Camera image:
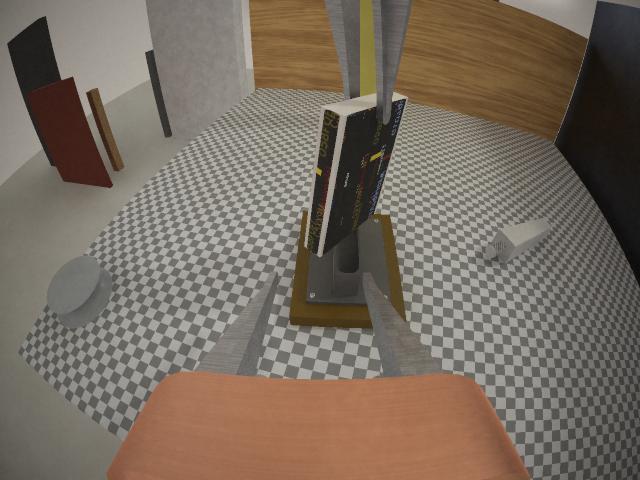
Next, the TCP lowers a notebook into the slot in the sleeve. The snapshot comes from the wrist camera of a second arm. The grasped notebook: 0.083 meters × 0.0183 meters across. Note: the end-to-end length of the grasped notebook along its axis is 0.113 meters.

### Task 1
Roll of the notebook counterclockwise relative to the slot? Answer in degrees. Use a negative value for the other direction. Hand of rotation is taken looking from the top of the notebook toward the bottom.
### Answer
-38

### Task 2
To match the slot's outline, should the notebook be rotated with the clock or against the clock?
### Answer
against

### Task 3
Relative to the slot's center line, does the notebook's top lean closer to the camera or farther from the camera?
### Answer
farther

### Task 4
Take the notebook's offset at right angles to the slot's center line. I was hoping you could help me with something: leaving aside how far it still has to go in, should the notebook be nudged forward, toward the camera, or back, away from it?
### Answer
back

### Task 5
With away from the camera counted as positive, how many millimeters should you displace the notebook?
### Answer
3.9 mm
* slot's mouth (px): (347, 236)
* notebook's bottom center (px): (343, 227)
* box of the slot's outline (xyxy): [336, 206, 359, 273]
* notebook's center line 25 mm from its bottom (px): (348, 204)
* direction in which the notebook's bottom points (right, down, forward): [-0.12, 0.70, 0.70]
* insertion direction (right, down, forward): [-0.01, 0.69, 0.72]
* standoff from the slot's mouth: 13.7 mm
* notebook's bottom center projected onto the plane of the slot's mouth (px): (342, 238)
